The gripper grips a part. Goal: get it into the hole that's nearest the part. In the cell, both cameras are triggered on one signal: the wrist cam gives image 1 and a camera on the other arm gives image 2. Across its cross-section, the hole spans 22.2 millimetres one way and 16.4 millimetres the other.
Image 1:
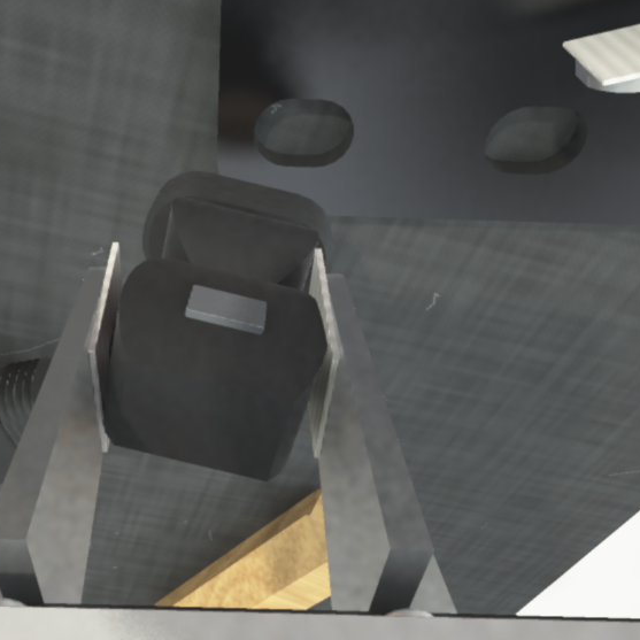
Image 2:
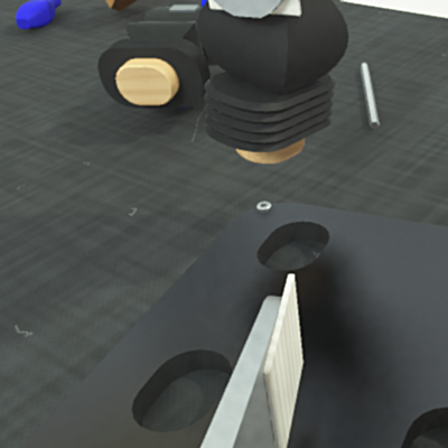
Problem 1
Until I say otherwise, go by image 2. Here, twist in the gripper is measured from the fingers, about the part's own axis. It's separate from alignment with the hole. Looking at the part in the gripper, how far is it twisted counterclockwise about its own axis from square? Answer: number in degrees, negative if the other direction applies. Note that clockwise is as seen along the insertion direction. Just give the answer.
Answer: -10
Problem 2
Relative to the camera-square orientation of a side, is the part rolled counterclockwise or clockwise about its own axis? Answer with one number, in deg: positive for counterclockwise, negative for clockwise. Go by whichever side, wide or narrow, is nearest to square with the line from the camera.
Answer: -36
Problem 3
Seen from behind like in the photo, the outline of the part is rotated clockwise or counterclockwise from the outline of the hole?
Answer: clockwise
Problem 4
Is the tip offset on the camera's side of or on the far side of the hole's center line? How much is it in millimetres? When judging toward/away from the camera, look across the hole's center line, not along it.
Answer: 16.3 mm to the far side
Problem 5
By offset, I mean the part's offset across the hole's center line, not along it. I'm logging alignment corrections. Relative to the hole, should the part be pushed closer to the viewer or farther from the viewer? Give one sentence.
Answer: It should be pushed closer to the viewer.
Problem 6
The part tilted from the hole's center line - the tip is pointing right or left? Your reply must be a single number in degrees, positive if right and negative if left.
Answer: -12
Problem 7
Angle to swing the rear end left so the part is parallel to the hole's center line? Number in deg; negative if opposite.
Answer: 12
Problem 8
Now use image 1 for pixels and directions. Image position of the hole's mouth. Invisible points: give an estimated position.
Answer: [303, 134]
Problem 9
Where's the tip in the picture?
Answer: [243, 218]
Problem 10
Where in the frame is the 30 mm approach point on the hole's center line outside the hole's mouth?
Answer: [316, 206]
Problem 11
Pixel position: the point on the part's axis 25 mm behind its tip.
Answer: [232, 272]
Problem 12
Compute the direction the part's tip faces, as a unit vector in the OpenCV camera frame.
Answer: [0.11, -0.48, 0.87]
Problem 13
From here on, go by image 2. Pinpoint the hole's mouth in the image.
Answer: [293, 244]
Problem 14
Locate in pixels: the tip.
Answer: [270, 148]
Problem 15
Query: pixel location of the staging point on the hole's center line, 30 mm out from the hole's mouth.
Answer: [275, 136]
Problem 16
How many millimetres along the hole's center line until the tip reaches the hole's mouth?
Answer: 19.4 mm
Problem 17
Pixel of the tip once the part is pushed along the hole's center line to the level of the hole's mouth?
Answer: [281, 212]
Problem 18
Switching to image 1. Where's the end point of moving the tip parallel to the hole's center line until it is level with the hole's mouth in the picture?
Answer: [242, 171]
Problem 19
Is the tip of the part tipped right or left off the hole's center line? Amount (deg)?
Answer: 4° right
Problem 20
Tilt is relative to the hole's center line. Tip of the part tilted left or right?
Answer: Right
